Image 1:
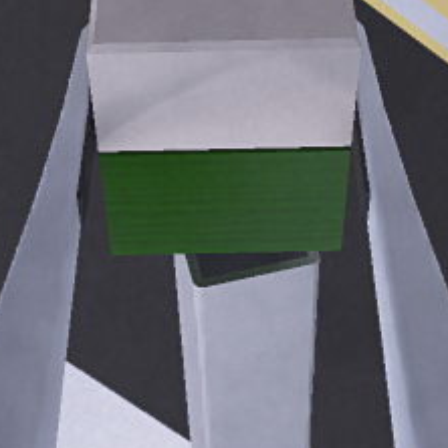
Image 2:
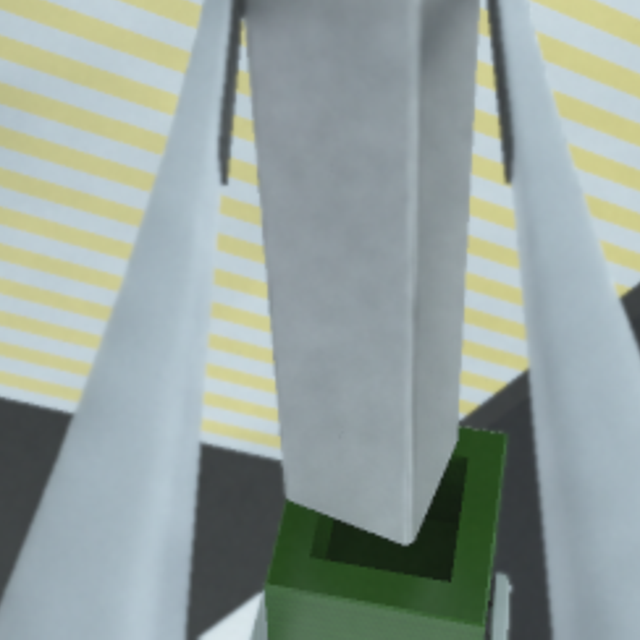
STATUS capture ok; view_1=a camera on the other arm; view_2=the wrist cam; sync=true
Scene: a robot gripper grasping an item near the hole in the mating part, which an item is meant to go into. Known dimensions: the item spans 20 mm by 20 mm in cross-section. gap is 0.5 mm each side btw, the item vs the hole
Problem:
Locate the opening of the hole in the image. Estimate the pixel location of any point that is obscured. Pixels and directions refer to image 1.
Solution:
(223, 169)
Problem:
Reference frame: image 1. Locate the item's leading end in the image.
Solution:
(242, 226)
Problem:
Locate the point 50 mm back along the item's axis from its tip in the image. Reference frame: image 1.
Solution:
(245, 394)
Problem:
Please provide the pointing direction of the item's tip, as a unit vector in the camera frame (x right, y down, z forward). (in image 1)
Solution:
[-0.04, -0.73, -0.68]
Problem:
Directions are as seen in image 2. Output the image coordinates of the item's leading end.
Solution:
(372, 464)
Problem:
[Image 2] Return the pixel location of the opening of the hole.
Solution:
(391, 505)
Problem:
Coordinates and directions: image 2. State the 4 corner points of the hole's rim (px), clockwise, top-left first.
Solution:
(336, 435), (468, 457), (451, 582), (309, 557)
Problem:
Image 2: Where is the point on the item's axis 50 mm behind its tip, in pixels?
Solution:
(369, 240)
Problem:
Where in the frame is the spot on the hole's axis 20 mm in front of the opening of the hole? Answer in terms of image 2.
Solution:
(393, 431)
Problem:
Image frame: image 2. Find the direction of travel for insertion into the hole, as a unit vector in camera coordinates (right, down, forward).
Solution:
[0.02, 0.76, 0.65]
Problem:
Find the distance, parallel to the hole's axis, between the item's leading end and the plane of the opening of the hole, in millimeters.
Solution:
12 mm
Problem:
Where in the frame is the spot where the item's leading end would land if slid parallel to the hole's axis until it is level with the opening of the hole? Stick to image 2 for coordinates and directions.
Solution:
(371, 509)
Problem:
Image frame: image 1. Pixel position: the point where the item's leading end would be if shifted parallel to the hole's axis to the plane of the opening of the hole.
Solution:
(242, 174)
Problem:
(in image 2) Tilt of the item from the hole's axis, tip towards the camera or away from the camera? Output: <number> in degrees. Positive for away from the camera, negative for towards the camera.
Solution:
0
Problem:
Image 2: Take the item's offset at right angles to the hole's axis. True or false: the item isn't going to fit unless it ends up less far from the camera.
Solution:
False
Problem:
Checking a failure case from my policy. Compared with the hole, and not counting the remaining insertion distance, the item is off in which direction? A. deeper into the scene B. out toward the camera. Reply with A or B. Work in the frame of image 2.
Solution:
B
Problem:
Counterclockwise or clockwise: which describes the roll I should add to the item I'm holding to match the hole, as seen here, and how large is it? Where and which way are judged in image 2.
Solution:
Counterclockwise, 13°.
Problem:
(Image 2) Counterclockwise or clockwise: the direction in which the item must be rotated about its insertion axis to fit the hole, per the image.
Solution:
counterclockwise
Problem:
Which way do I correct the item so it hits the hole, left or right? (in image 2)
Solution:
right
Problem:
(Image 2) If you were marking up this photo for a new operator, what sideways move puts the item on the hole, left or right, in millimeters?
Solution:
Right, 3 mm
